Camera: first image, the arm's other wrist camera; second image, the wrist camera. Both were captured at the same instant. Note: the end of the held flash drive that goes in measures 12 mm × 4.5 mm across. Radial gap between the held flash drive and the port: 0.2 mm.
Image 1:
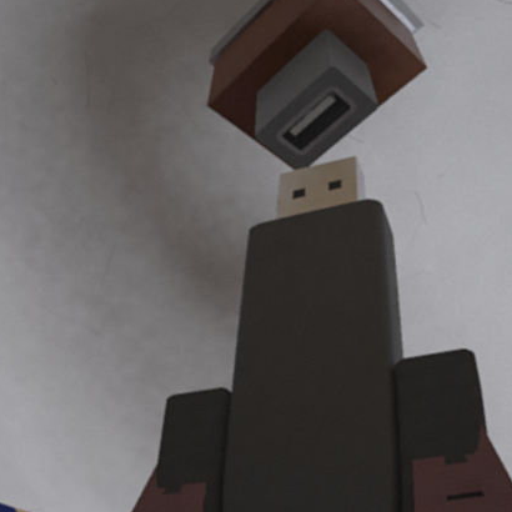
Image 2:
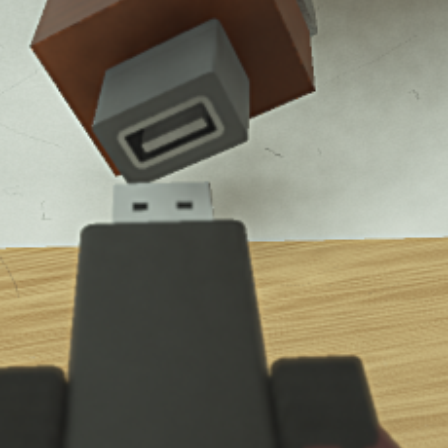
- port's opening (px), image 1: x=316, y=121
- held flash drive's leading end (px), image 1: x=322, y=174
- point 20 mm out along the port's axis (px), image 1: x=323, y=192
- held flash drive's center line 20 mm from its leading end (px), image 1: x=320, y=276
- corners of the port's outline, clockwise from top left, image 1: x=280, y=135, x=332, y=89, x=352, y=107, x=300, y=151
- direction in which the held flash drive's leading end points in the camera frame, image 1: [0.02, -0.82, 0.57]
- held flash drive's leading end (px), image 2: x=162, y=197
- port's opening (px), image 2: x=170, y=133
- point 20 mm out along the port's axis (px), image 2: x=160, y=219
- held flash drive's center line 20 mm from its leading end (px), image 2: x=165, y=293
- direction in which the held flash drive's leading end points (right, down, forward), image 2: [-0.04, -0.67, 0.74]
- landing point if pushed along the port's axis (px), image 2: x=170, y=132
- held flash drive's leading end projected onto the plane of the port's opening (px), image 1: x=316, y=122
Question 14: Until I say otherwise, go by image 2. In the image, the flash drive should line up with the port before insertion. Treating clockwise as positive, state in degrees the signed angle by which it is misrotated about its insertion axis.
+27°
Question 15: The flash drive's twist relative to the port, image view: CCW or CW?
CW
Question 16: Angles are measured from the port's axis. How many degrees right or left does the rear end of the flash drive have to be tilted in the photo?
5° left.
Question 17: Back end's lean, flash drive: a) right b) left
a
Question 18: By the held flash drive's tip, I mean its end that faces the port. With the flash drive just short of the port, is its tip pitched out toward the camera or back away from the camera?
Back away from the camera
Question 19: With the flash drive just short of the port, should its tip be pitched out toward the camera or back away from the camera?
Out toward the camera
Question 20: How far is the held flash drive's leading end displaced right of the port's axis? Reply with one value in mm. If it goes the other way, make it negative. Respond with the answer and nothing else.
-0.1
